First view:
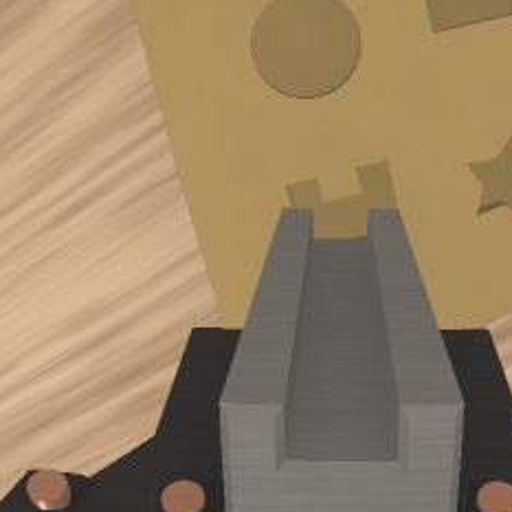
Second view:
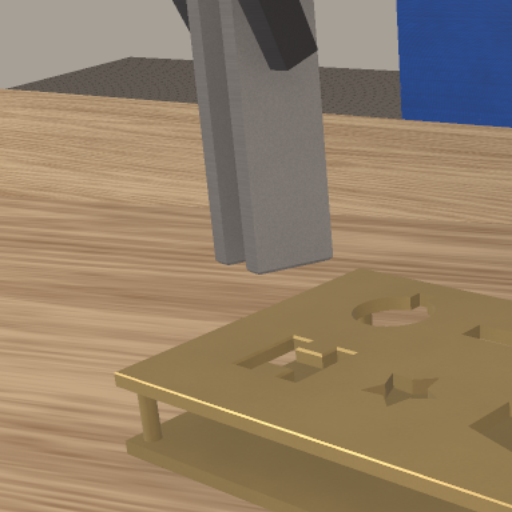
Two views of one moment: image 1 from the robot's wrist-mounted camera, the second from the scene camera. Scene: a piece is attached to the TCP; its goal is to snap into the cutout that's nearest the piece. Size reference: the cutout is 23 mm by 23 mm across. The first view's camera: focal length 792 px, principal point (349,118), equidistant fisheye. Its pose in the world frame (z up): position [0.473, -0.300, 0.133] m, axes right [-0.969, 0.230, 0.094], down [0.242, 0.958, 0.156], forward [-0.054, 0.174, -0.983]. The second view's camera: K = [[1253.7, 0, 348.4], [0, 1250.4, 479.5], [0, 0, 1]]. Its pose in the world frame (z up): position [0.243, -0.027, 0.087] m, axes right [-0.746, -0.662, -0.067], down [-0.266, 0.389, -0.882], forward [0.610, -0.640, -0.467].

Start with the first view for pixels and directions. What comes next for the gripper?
Swing the piece's rear end 4° to the right and 4° away from the viewer, pivoting on its tip. Turn it 14° anticlockwise, as seen from its rear end. Shift the piece 4 mm to the right. Then push it straight in.
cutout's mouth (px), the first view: (349,221)
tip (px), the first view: (340,263)
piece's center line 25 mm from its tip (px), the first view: (340,305)
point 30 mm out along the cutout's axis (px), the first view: (364,265)
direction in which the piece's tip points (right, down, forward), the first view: [-0.01, -0.10, 0.99]
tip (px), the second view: (274,261)
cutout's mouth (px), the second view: (294,357)
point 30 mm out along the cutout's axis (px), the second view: (284,250)
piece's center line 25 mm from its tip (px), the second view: (264,164)
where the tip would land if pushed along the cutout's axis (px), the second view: (283,354)
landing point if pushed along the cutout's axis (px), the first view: (330,225)

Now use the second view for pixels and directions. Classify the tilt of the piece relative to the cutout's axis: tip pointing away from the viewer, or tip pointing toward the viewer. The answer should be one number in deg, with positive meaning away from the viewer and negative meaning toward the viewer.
-6

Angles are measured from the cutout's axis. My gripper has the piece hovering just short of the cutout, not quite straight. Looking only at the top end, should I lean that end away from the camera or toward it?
Toward the camera.
